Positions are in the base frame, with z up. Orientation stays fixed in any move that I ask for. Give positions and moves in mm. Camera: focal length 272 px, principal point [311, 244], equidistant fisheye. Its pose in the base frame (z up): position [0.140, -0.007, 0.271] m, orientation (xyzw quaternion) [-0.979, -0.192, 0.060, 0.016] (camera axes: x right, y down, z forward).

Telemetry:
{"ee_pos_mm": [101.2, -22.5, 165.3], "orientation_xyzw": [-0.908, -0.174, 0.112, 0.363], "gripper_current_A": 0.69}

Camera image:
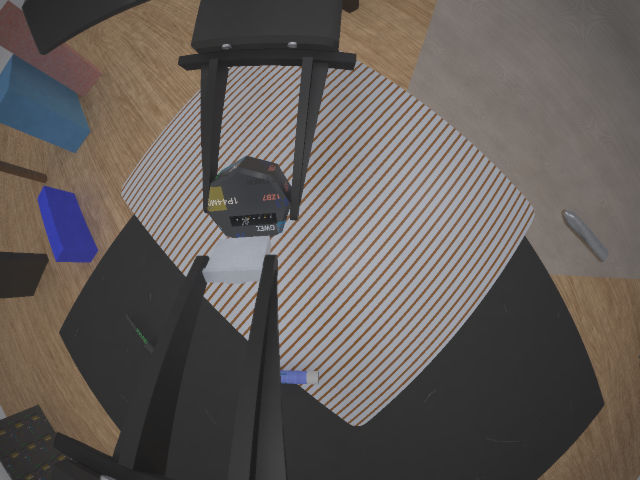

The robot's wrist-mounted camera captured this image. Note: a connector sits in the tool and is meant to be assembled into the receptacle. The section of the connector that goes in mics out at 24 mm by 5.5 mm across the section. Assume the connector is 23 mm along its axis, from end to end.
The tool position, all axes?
[101.2, -22.5, 165.3]
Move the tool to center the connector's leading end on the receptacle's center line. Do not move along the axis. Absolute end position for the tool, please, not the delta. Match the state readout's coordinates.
[101.2, -22.5, 165.3]
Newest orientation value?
[-0.908, -0.174, 0.112, 0.363]
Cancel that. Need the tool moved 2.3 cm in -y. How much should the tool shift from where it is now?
[0.0, -23.0, 0.0]
